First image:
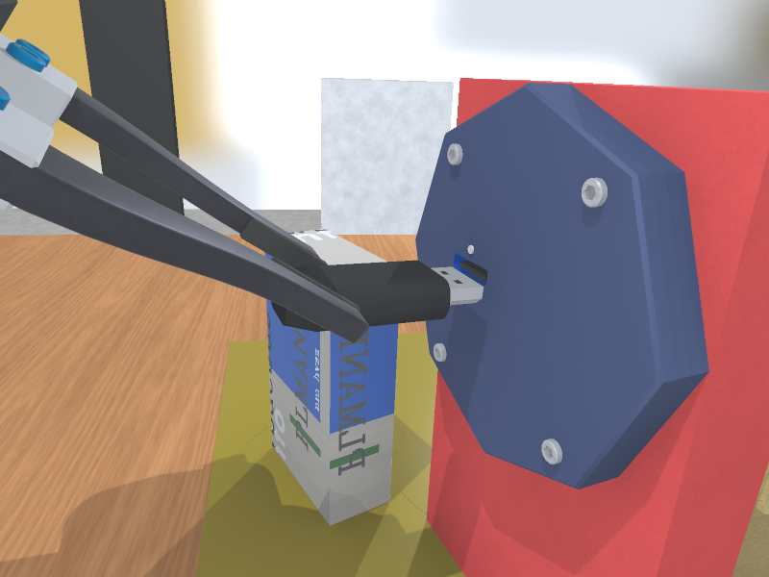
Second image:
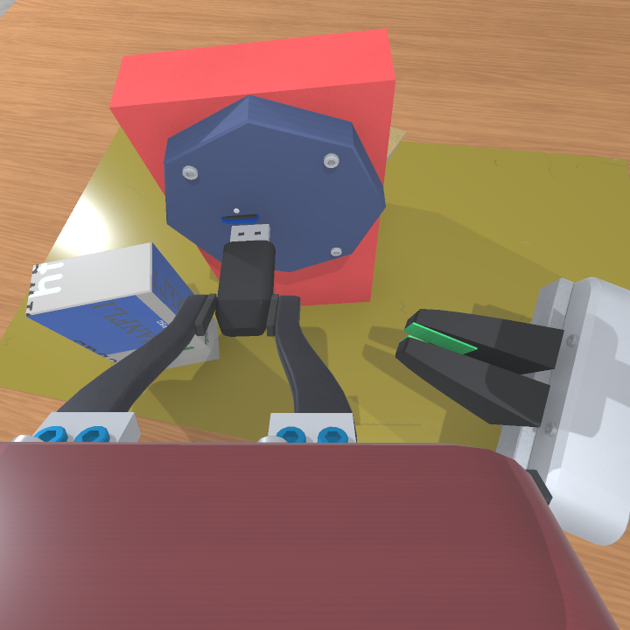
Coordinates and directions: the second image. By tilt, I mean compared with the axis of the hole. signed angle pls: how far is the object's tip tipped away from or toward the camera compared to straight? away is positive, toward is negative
+1.6°
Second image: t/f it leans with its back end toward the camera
true
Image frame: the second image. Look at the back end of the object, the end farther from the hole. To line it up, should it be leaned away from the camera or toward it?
Away
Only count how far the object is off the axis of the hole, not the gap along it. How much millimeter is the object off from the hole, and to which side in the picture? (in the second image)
4.4 mm to the right
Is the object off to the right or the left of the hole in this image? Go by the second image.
The right
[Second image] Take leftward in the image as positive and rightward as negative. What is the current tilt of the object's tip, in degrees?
-2.1°
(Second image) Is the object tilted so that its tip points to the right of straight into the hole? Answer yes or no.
yes
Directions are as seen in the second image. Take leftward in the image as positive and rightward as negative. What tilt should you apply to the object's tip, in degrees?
2.1°
